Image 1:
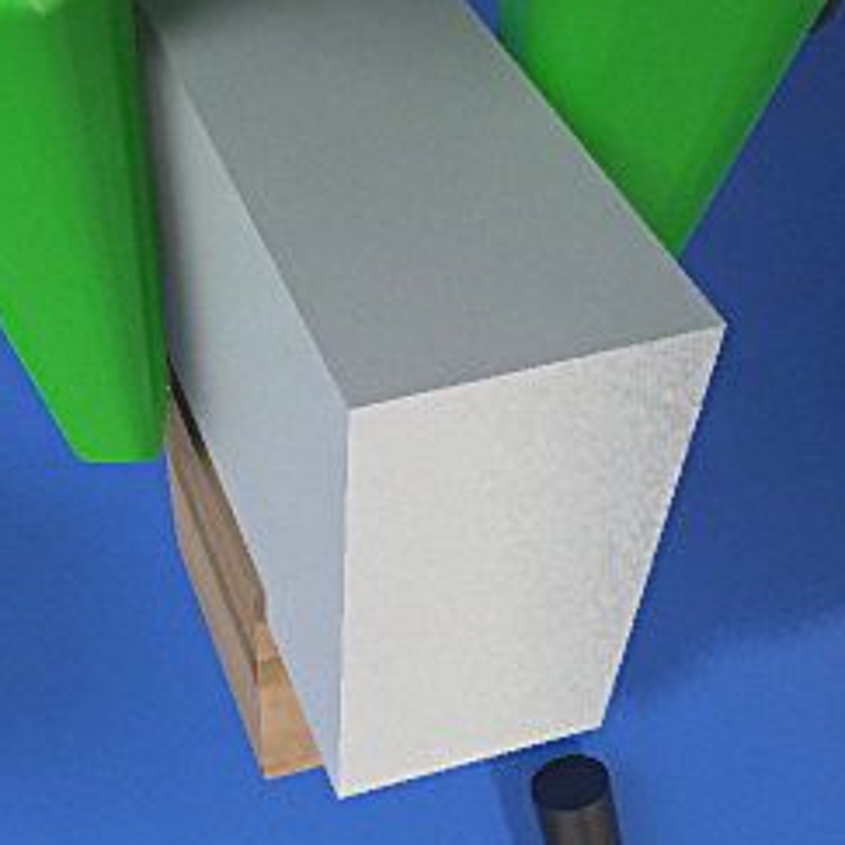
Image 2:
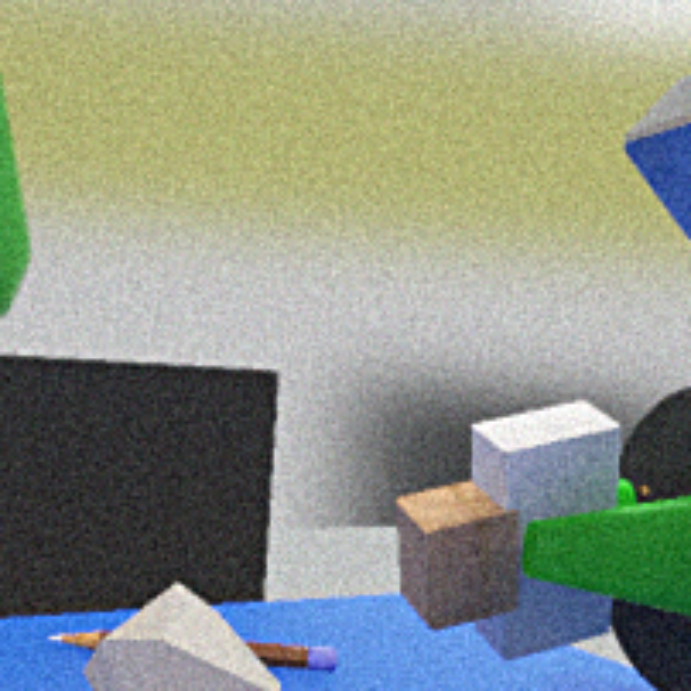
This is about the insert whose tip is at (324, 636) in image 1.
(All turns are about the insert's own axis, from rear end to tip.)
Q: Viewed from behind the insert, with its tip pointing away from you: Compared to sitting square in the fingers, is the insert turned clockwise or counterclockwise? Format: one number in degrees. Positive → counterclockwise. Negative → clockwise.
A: 17

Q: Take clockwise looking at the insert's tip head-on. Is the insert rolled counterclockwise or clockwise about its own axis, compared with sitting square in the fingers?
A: clockwise

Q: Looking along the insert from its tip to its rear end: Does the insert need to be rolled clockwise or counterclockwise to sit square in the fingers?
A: counterclockwise
